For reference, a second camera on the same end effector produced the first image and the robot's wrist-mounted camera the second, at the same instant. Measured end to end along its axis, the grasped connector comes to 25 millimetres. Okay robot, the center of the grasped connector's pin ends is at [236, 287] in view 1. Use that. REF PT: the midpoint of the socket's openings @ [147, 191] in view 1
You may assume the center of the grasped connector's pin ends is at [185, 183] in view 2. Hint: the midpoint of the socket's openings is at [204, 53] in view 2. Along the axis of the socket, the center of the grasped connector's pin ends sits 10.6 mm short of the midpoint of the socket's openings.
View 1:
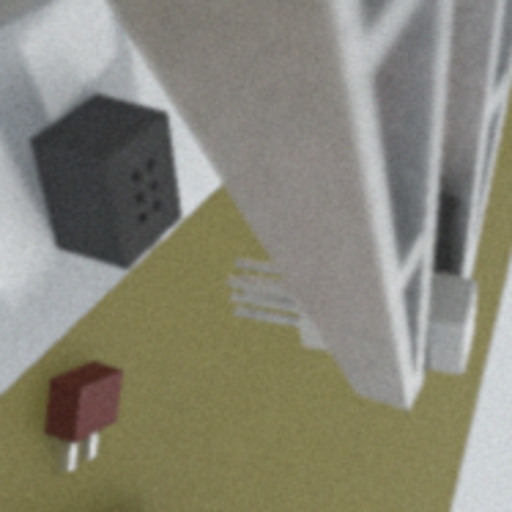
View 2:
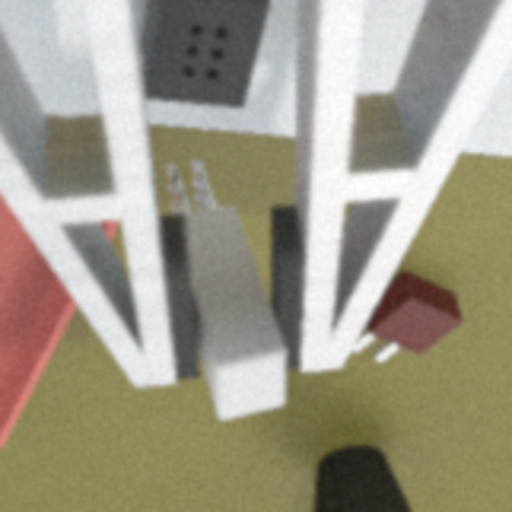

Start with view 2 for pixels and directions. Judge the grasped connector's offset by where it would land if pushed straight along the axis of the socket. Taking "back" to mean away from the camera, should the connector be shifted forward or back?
forward
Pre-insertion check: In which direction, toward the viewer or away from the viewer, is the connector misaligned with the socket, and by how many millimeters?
Away from the viewer, 7.4 mm
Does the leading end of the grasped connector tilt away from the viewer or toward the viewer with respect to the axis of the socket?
toward
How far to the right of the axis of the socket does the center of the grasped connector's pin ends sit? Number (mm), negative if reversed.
-3.4
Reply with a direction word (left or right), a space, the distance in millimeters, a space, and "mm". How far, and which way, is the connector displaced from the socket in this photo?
left 3.4 mm
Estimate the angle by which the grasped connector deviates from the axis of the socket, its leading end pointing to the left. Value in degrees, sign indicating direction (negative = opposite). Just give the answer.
+9
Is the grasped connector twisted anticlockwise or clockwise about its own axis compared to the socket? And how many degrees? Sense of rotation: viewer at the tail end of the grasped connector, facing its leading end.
12 degrees anticlockwise
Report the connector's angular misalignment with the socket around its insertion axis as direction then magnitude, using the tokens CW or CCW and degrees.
CCW 12
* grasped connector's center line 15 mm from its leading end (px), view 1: [373, 311]
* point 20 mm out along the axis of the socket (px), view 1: [320, 241]
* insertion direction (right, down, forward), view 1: [-0.94, -0.28, 0.21]
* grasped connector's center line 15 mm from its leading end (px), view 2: [222, 297]
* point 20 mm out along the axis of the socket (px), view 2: [221, 193]
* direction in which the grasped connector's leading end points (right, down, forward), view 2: [-0.28, -0.78, 0.55]
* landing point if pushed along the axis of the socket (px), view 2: [178, 113]
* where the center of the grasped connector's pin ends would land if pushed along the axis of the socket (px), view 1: [149, 260]
